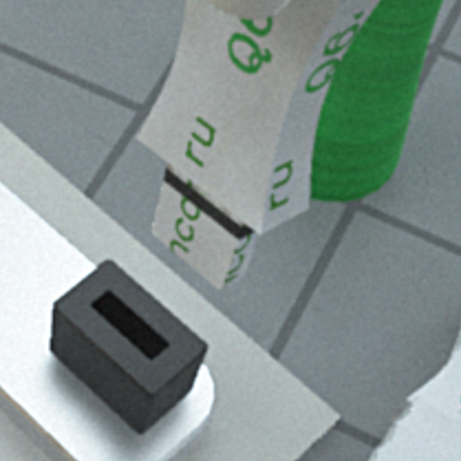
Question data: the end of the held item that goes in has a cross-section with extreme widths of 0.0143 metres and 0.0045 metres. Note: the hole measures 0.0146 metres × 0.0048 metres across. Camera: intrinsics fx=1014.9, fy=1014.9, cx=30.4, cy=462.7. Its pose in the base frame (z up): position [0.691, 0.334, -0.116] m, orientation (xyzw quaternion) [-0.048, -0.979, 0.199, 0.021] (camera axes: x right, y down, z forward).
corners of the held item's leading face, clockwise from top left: [151, 233], [173, 222], [241, 278], [220, 290]

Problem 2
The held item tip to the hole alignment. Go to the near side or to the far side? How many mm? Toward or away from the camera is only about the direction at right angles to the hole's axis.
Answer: far side, 4.1 mm
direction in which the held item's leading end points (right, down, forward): [-0.09, 0.59, 0.80]
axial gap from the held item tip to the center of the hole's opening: 28.2 mm

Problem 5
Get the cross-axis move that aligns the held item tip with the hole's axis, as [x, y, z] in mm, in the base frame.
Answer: [5.2, -6.3, 0.0]
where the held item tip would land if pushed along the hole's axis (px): [166, 355]

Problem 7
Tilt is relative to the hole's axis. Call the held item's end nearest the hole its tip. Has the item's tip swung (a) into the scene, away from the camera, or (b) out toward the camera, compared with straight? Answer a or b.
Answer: b

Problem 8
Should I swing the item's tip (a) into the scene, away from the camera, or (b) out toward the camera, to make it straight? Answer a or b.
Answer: a

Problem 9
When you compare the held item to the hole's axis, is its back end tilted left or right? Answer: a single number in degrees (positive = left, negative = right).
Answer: 0
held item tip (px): [196, 255]
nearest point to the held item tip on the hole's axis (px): [152, 220]

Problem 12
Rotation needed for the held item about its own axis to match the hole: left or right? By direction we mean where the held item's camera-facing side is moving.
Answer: right

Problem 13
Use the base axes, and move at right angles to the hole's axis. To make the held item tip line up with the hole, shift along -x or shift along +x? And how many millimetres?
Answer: +x, 5.2 mm
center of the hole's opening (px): [129, 324]

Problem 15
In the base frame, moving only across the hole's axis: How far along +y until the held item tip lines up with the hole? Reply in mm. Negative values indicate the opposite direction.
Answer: -6.3
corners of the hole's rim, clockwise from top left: [88, 305], [108, 288], [171, 344], [151, 361]
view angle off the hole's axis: 31°
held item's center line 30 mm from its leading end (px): [254, 57]
